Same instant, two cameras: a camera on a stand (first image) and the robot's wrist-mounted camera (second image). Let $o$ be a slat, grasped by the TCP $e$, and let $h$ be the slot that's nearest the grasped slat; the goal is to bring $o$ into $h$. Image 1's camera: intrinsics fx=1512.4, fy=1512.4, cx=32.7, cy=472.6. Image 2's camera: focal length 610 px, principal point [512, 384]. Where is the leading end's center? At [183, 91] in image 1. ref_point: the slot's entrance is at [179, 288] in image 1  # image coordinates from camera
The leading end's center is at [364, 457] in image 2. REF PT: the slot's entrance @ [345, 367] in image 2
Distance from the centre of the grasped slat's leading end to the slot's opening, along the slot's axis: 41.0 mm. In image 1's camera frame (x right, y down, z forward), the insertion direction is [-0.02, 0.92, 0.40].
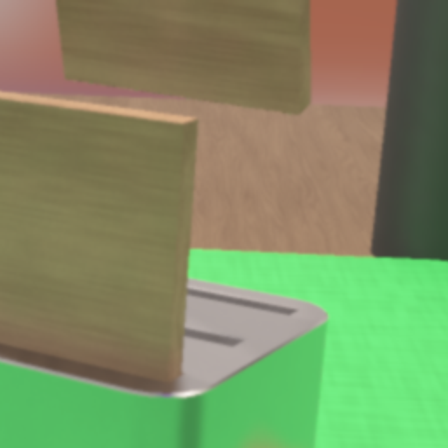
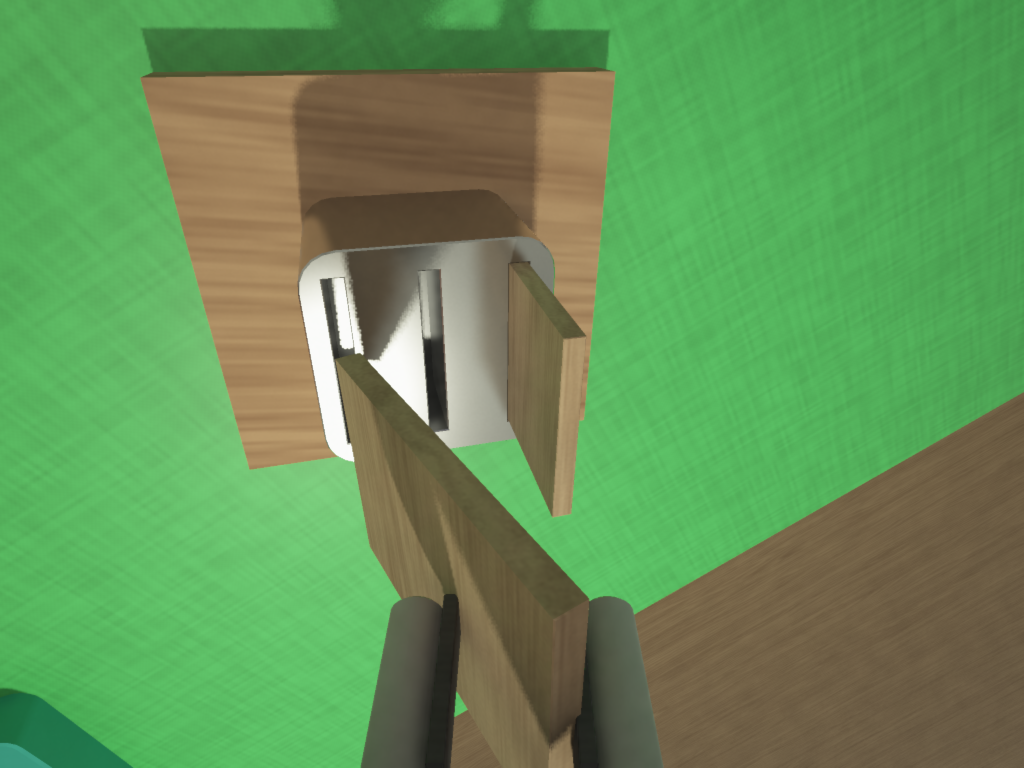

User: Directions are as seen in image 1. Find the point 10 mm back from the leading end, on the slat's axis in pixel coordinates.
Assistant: [180, 43]

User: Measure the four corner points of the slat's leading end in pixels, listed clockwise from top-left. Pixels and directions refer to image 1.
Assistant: [64, 79], [77, 69], [311, 103], [299, 116]

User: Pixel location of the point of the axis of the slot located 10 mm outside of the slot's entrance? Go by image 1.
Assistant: [182, 242]

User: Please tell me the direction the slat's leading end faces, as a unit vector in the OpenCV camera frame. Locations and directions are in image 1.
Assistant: [0.12, 0.77, 0.63]

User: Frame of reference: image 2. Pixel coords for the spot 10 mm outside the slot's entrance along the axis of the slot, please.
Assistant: [347, 386]

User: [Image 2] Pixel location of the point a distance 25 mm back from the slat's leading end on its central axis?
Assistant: [411, 523]

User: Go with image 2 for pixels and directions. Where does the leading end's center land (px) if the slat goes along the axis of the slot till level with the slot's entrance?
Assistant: [356, 367]

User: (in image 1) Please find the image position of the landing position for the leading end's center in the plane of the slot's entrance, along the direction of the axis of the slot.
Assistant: [171, 291]

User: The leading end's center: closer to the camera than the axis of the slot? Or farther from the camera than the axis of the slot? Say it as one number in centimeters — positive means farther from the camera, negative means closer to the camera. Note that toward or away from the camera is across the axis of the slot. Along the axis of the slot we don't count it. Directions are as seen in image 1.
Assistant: -0.22

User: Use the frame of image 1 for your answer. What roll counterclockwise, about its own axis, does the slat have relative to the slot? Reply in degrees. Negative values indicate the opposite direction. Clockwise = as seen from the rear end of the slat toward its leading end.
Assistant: +1

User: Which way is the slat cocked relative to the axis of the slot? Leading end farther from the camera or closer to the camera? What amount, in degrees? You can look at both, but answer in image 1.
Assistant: 17° farther

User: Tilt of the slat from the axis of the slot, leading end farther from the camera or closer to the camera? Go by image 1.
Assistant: Farther

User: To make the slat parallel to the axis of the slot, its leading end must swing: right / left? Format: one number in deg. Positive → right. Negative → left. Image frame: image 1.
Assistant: -7

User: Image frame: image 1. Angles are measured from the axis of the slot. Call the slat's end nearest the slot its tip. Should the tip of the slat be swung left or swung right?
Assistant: It should be swung left.

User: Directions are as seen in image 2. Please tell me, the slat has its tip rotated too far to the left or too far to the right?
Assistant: Too far to the left.

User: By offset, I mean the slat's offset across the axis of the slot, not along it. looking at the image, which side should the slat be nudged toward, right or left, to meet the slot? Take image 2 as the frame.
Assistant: left

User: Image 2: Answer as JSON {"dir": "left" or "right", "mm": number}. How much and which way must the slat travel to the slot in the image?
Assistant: {"dir": "left", "mm": 2.7}
